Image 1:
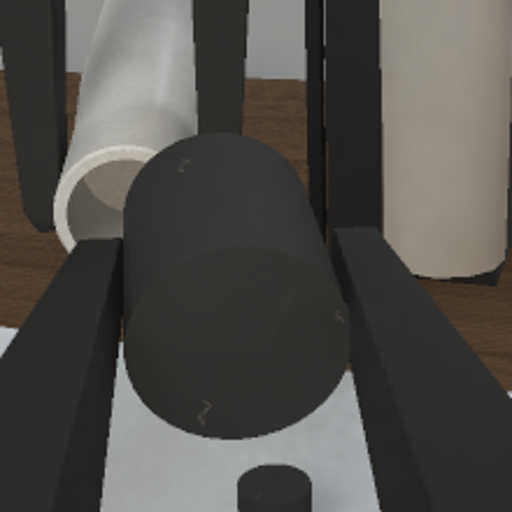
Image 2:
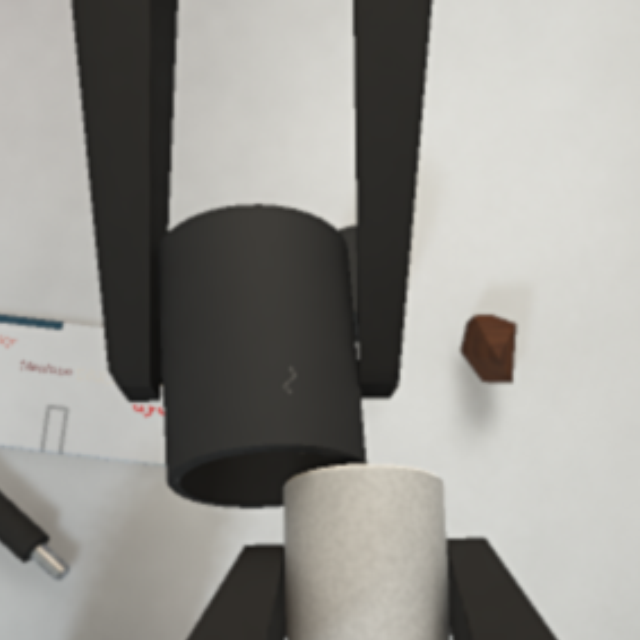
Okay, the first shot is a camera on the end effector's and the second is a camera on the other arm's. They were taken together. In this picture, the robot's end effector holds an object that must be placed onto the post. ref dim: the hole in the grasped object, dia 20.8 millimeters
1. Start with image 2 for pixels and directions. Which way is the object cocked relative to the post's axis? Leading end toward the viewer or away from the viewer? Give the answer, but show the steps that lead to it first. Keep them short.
Leading end at (268, 480)
20 mm back along its center line: (258, 327)
If it were straight, that would be at (266, 323)
The difference has a component of 3.5 px away from the viewer
At about 3.28 px/mm, that's 3.5 / 3.28 = 1.1 mm
Its rear end leans asin(1.1 / 20) = 3° that way, so its leading end points toward the viewer
So: Toward
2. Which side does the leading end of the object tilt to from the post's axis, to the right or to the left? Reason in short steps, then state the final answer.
Leading end at (268, 480)
20 mm back along its center line: (258, 327)
If it were straight, that would be at (266, 323)
The difference has a component of 8.4 px to the left
At about 8.14 px/mm, that's 8.4 / 8.14 = 1.0 mm
Its rear end leans asin(1.0 / 20) = 3° that way, so its leading end points to the right
So: Right
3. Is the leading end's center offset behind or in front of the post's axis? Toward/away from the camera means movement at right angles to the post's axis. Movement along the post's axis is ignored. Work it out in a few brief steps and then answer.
Image 2: leading end at (268, 480), post at (363, 484)
Image 1: leading end at (216, 217), post at (127, 216)
Let g be the gap along the axis, d the offset away from image 2's camera, and s the offset to the right in image 2
s ≈ -11.3 mm
In image 2 it looks 0.8 mm out along the axis: 0.97 g - 0.25 d - 0.01 s = 0.8
In image 1 it looks -1.2 mm out along the axis: 0.41 g + 0.88 d + 0.22 s = -1.2
Solving: g = 1.0 mm, d = 1.0 mm
So: Behind
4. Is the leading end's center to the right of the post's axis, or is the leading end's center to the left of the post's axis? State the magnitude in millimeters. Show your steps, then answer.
Leading end at (268, 480), post at (363, 484)
Gap along the axis ≈ 1.0 mm
Pushed straight on, it lands at (268, 488)
Its miss has a component of 95.2 px to the left
Scale that way ≈ 8.43 px/mm
Offset = 95.2 / 8.43 = 11.3 mm
So: Left, 11.3 mm
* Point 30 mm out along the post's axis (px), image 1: (112, 336)
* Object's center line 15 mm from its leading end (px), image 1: (226, 276)
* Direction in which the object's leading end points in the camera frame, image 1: [-0.11, -0.46, 0.88]
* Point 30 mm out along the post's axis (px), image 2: (356, 251)
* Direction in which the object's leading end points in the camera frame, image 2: [0.09, 0.97, -0.24]
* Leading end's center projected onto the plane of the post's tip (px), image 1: (216, 214)
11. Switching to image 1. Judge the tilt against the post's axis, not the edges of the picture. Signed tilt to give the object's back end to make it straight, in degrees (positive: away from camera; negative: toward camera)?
-3°
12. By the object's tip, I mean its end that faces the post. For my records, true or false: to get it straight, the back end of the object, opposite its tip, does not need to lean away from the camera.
True
